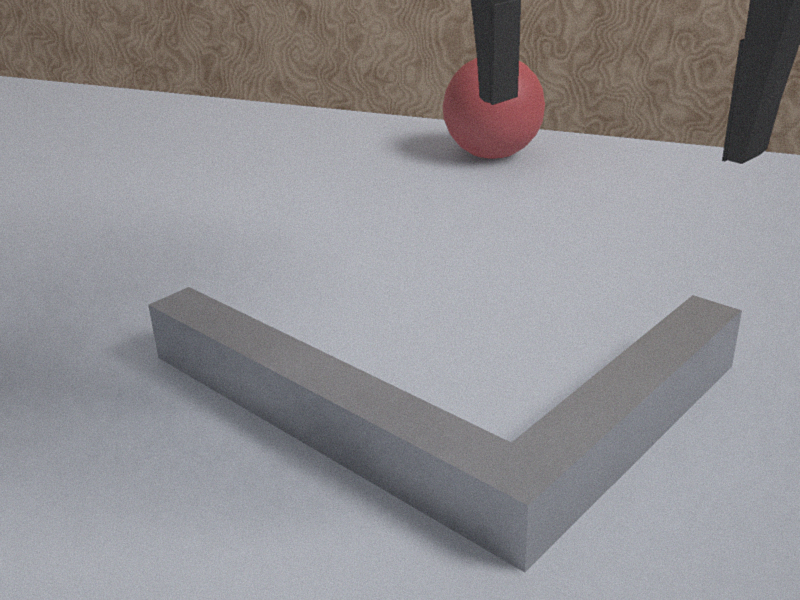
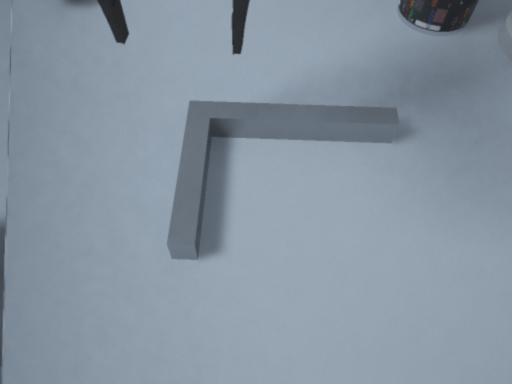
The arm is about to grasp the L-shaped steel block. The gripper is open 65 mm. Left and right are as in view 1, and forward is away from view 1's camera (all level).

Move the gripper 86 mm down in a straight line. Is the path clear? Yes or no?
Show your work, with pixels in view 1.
Path of the gripper's tip: (608, 125) to (583, 417)
Height above the table: 111 mm to 24 mm
Nothing is in the way.
Answer: Yes
